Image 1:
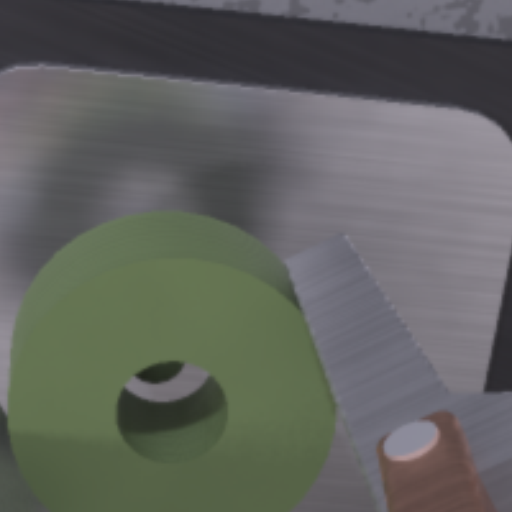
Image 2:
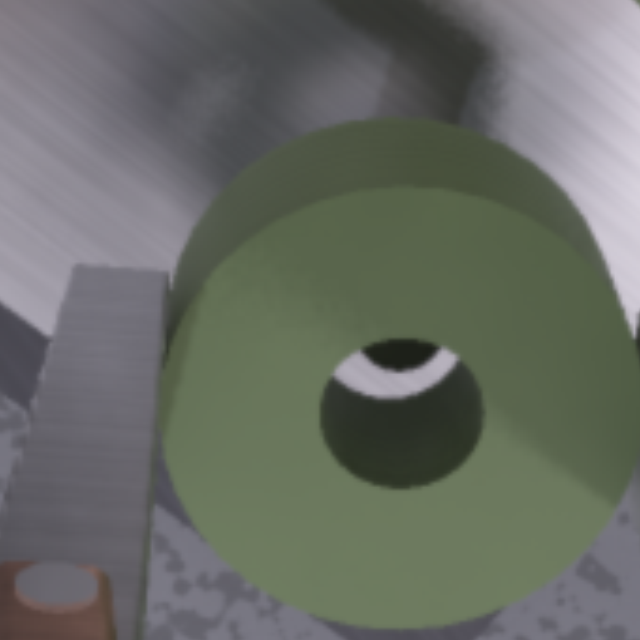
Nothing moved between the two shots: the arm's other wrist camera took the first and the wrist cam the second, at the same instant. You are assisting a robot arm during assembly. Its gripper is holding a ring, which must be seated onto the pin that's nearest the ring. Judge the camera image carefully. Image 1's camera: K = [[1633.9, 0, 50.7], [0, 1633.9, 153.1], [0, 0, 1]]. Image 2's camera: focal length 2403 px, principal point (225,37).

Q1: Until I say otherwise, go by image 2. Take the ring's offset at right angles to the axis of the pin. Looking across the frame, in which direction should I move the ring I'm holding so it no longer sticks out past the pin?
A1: To the right.
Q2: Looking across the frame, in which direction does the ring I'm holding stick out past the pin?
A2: To the left.
